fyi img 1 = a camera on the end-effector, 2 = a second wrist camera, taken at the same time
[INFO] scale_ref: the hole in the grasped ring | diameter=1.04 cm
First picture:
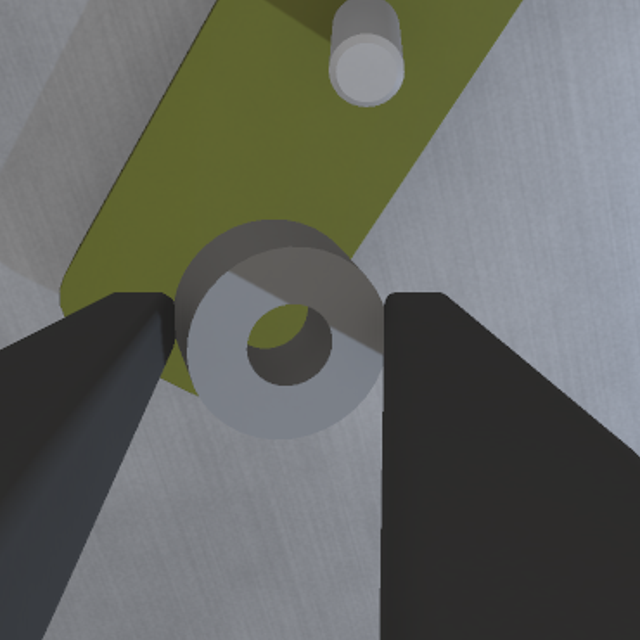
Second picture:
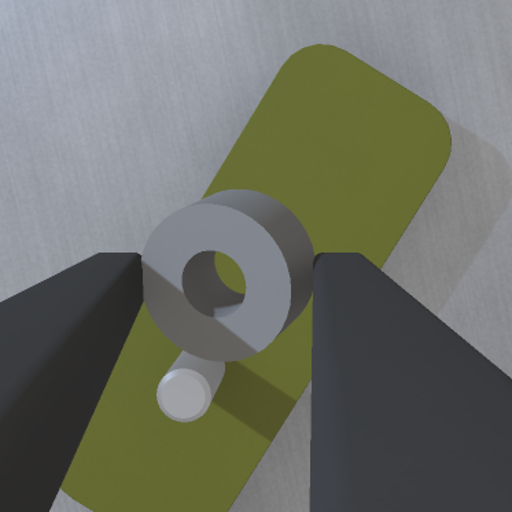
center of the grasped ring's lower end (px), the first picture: [268, 310]
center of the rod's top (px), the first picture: [366, 72]
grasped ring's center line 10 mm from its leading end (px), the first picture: [285, 337]
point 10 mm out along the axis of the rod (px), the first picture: [366, 96]
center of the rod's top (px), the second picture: [183, 396]
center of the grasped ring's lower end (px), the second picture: [244, 263]
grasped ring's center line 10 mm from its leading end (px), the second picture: [220, 279]
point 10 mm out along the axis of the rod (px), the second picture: [173, 412]
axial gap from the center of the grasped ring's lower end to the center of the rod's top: 16 mm
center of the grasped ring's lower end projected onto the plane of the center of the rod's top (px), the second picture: [253, 251]
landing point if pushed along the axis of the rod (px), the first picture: [276, 256]

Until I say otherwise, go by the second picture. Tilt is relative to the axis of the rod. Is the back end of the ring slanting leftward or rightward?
It slants leftward.

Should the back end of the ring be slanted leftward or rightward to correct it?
It should be slanted rightward.

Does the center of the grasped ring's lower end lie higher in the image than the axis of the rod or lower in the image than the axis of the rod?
higher

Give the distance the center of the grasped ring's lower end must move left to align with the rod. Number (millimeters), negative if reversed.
13

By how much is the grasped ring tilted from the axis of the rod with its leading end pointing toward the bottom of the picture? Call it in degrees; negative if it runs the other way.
-7

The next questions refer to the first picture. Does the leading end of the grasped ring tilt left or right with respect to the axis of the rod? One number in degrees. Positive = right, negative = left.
-15

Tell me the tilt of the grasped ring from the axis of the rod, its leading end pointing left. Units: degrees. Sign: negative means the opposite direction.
15

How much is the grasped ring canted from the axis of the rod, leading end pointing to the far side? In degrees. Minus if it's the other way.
9

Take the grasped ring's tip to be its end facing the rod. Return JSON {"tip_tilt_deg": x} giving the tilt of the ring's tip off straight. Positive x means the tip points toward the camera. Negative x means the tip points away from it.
{"tip_tilt_deg": -9}
